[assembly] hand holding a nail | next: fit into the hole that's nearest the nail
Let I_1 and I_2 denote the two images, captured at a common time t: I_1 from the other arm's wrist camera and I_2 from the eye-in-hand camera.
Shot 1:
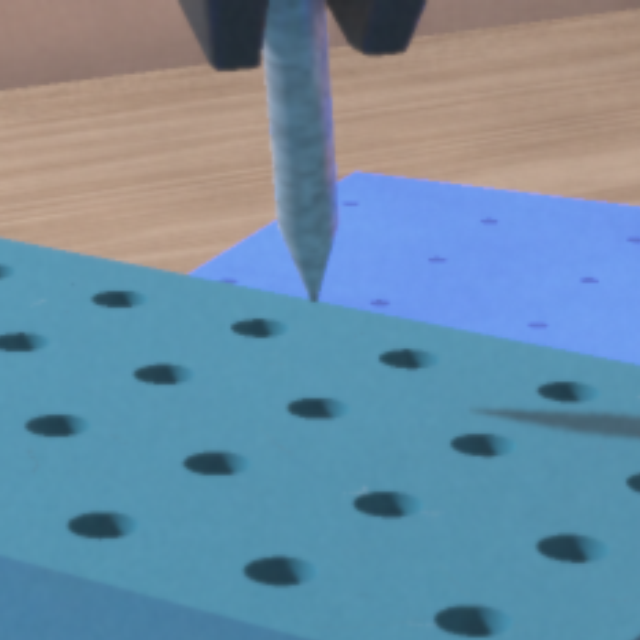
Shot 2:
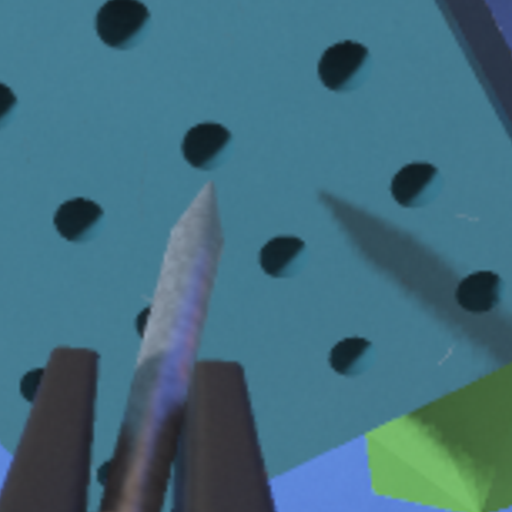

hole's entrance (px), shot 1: (318, 408)
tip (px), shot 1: (314, 299)
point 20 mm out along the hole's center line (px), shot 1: (324, 156)
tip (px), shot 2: (210, 183)
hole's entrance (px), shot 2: (208, 146)
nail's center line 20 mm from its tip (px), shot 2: (169, 350)
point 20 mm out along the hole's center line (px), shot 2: (220, 257)
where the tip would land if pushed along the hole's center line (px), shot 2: (205, 139)
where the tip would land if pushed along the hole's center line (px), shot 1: (311, 405)

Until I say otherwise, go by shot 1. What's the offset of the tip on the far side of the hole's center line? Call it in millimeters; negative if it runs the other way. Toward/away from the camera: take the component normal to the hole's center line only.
0.6

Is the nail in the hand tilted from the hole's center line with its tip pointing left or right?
right

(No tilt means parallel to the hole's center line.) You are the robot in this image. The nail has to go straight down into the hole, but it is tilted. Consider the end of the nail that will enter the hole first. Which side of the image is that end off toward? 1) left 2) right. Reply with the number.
2

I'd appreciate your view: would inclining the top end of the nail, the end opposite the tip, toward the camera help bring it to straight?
No

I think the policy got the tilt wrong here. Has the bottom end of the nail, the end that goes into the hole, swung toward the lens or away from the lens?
away

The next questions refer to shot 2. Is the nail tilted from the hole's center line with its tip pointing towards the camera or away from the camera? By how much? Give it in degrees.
13° towards

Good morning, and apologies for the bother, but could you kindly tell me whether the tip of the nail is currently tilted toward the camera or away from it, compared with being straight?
Toward
